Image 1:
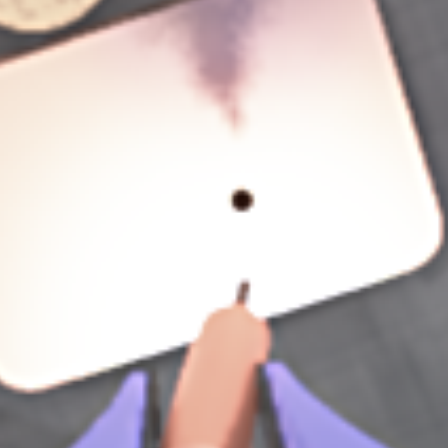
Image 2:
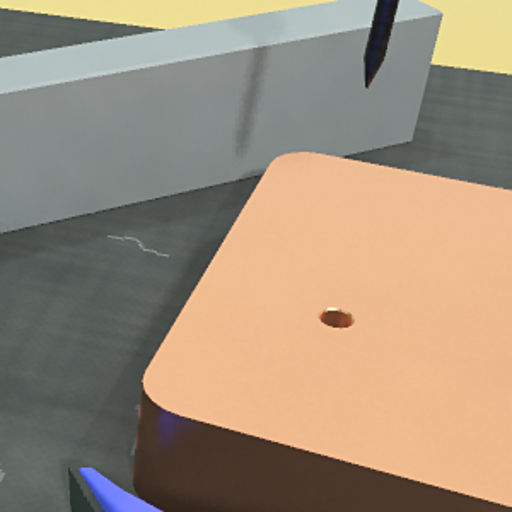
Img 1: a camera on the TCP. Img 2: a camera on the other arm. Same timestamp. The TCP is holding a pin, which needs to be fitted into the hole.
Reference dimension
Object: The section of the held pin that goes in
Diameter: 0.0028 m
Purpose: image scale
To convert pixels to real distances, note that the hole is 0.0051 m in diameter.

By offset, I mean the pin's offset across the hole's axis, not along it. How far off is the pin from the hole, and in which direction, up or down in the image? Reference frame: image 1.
3 mm down
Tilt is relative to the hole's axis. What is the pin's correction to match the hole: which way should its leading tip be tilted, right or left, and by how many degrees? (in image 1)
Left, 5 degrees
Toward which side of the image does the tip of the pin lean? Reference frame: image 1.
Right
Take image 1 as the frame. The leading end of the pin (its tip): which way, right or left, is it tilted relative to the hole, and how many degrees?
Right, 5°
